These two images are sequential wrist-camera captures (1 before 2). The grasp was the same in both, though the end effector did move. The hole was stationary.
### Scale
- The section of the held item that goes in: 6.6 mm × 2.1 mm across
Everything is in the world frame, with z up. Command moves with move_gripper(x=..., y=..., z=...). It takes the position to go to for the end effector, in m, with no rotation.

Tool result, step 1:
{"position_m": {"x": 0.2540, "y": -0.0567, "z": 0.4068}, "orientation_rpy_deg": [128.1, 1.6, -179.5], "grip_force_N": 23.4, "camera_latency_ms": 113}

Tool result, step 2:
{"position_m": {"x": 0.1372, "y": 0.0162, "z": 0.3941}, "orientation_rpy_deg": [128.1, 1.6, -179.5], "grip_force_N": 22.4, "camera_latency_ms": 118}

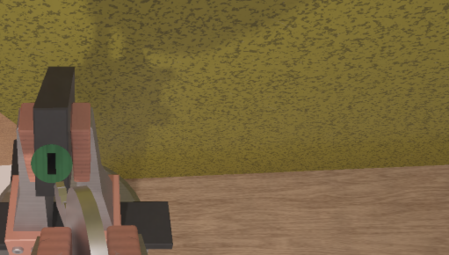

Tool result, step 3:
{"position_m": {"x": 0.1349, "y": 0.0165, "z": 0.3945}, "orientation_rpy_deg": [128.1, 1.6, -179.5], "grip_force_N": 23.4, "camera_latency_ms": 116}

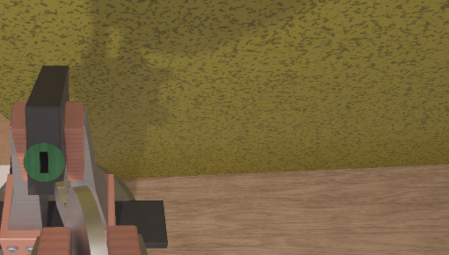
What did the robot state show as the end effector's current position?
{"x": 0.1349, "y": 0.0165, "z": 0.3945}

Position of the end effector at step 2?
{"x": 0.1372, "y": 0.0162, "z": 0.3941}

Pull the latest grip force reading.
23.4 N
